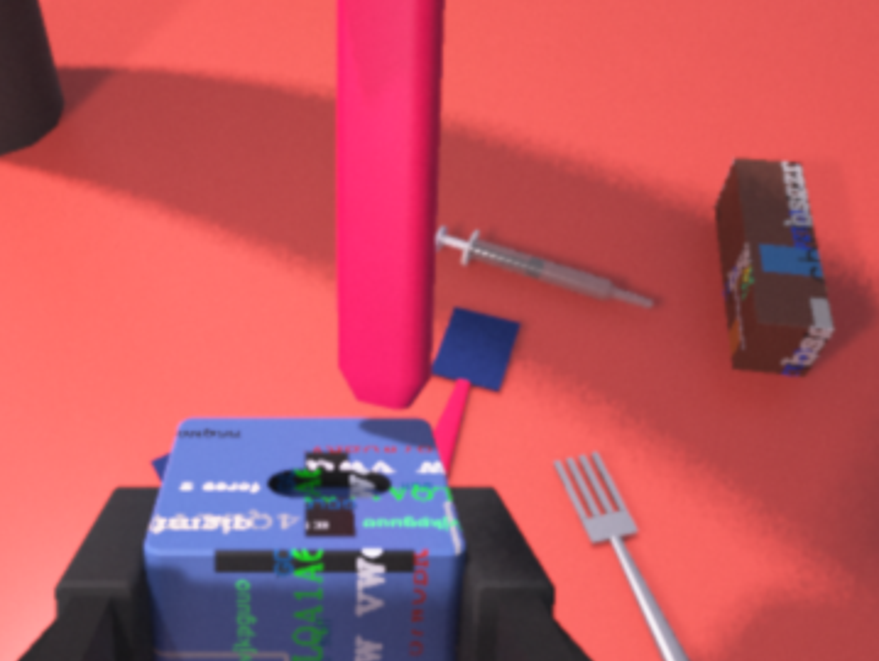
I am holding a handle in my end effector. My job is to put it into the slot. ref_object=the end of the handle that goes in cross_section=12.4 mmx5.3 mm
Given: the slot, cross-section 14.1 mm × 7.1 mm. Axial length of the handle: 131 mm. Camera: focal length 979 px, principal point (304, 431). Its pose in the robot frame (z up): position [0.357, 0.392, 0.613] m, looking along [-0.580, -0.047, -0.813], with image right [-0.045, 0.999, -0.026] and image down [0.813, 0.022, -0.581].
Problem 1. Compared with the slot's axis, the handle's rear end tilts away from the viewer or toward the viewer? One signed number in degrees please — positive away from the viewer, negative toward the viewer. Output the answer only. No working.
2
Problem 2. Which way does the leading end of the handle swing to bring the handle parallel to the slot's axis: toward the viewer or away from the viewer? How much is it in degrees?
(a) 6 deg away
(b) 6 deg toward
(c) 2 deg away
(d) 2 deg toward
c
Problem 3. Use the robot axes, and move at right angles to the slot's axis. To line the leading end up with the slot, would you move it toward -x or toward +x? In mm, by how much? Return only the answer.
11 mm +x
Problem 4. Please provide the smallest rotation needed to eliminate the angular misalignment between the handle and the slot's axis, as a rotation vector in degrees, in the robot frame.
[-1, 2, -1]
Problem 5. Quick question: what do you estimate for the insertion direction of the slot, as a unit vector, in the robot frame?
[0.50, 0.00, -0.87]
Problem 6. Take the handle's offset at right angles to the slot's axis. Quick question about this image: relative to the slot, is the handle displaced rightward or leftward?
It's displaced rightward.
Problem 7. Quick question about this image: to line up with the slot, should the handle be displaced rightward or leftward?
It should be displaced leftward.
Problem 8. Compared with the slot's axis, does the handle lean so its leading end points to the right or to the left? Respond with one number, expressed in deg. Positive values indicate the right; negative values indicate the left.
1
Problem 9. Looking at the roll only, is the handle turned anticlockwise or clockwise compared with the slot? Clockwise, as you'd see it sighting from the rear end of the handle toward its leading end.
clockwise
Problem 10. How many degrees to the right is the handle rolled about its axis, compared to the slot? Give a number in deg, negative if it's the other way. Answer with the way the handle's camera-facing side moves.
-36
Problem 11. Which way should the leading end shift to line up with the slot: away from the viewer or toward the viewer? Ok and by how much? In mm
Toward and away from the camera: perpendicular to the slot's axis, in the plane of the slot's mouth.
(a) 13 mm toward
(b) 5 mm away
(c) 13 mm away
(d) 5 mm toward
a
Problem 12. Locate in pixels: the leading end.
(383, 401)
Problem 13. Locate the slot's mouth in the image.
(329, 483)
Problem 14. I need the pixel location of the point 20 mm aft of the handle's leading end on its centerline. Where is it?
(385, 238)
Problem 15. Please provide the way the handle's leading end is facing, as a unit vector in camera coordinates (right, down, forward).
[0.02, 0.92, 0.39]
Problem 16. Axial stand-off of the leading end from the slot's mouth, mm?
5 mm
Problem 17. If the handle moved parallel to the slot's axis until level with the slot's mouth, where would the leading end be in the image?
(382, 437)
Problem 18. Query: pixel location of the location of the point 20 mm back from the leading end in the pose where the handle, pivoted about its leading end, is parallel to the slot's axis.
(389, 240)
